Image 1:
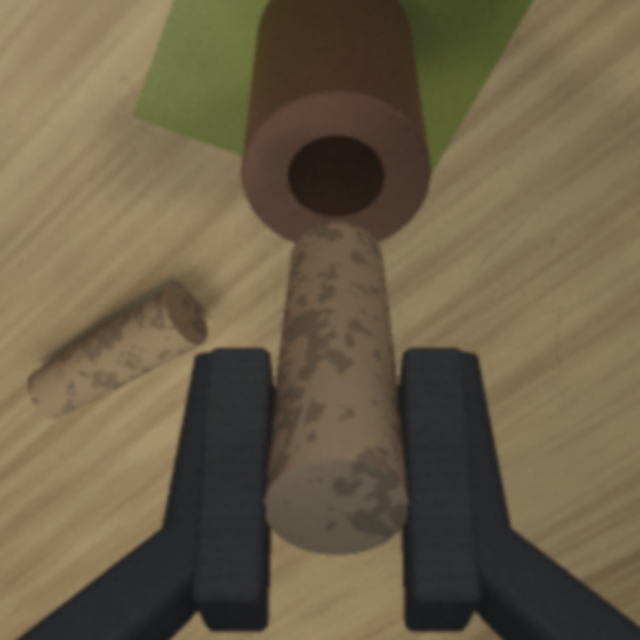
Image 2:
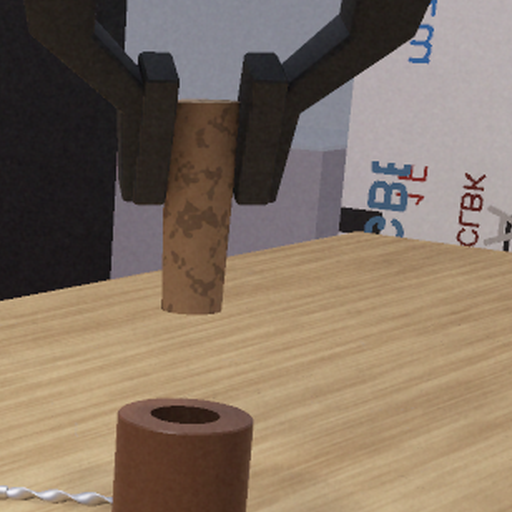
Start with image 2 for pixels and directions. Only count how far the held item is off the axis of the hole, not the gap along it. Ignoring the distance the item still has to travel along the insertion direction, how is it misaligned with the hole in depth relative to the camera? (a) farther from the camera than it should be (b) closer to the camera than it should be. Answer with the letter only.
a
